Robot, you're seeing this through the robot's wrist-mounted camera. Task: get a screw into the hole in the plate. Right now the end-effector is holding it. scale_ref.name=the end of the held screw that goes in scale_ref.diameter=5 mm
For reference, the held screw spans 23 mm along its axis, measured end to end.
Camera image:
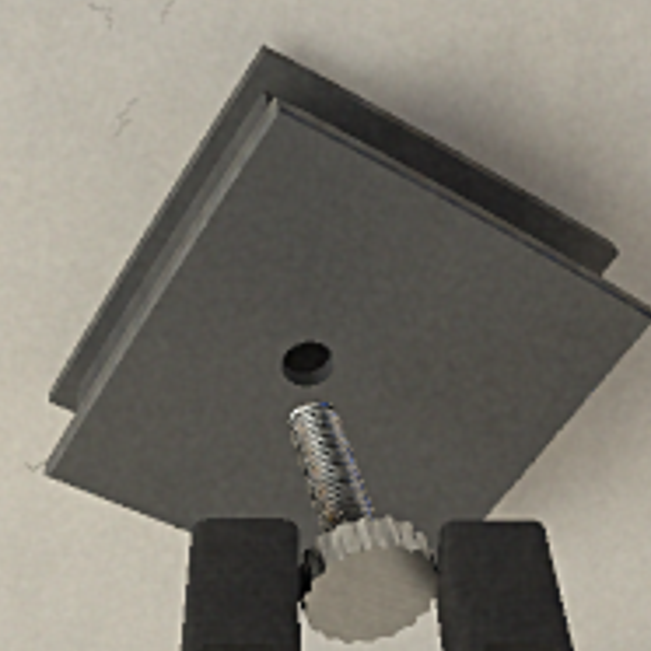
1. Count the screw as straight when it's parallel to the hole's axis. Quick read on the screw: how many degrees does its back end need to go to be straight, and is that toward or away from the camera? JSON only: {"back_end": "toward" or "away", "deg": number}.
{"back_end": "toward", "deg": 5}
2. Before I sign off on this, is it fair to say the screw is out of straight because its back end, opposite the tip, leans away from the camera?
Yes
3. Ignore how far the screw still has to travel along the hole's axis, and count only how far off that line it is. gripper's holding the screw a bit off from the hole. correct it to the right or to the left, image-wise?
to the right
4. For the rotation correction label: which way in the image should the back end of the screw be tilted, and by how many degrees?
Left, 5°
